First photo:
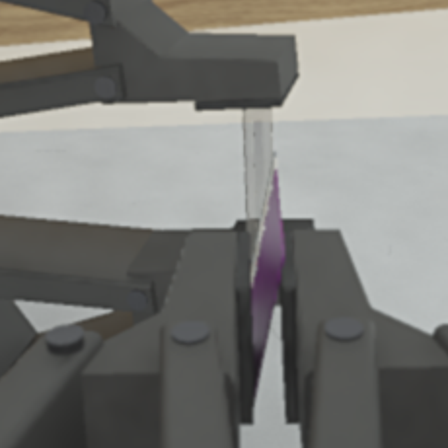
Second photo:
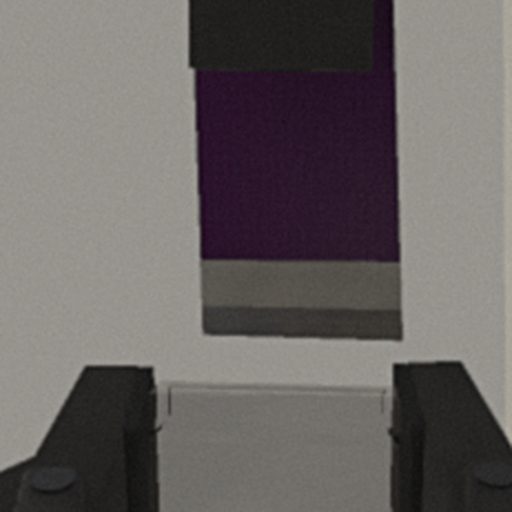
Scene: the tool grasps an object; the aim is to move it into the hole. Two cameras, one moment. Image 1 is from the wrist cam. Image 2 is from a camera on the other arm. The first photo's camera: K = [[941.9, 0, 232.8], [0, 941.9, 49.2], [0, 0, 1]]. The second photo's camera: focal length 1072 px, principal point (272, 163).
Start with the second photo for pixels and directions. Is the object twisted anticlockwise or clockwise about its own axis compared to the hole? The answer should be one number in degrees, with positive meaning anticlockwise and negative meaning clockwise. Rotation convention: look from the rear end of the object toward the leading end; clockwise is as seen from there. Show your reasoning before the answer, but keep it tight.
Across its leading end, its midline runs from (207, 335) to (398, 340)
Matched to the hole, that would run from (202, 339) to (399, 336)
So it's rolled about 12° clockwise
Answer: -12
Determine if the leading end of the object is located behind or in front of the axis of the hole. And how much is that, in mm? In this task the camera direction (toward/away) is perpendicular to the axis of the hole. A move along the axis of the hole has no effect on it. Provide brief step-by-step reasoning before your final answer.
The second photo: leading end at (300, 337), hole at (275, 388)
The first photo: leading end at (262, 216), hole at (259, 187)
Let g be the gap along the axis, d the offset away from the second photo's camera, and s the offset to the right in the second photo
s ≈ 3.2 mm
In the second photo it looks 6.4 mm out along the axis: 0.97 g + 0.26 d = 6.4
In the first photo it looks 0.4 mm across the axis (right is positive): 1.0 d + 0.07 s = 0.4
Solving: g = 6.6 mm, d = 0.2 mm
Answer: Behind, 0.2 mm
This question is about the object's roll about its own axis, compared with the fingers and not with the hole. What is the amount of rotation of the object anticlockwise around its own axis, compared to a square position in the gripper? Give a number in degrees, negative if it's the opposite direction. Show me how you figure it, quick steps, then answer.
Across its leading end, its midline runs from (207, 335) to (398, 340)
Square in the fingers, that would run from (202, 339) to (399, 336)
So it's rolled about 12° clockwise
Answer: -12
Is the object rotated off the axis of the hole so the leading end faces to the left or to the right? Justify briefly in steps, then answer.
Leading end at (300, 337)
30 mm back along its center line: (293, 106)
If it were straight, that would be at (301, 106)
The difference has a component of 8.5 px to the left
At about 7.77 px/mm, that's 8.5 / 7.77 = 1.1 mm
Its rear end leans asin(1.1 / 30) = 2° that way, so its leading end points to the right
Answer: Right
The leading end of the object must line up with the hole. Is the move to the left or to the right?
Left
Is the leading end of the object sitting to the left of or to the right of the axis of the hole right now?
Right
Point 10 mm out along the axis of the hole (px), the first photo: (259, 207)
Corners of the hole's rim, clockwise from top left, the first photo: (253, 120), (261, 120), (265, 251), (257, 251)
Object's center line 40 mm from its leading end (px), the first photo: (265, 316)
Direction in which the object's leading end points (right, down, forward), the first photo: [0.02, -0.21, 0.98]
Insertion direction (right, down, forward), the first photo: [0.02, -0.24, 0.97]
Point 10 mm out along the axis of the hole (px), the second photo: (275, 312)
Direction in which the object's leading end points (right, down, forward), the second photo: [0.03, 1.00, 0.05]
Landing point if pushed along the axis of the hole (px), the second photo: (300, 388)
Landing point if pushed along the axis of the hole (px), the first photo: (262, 202)
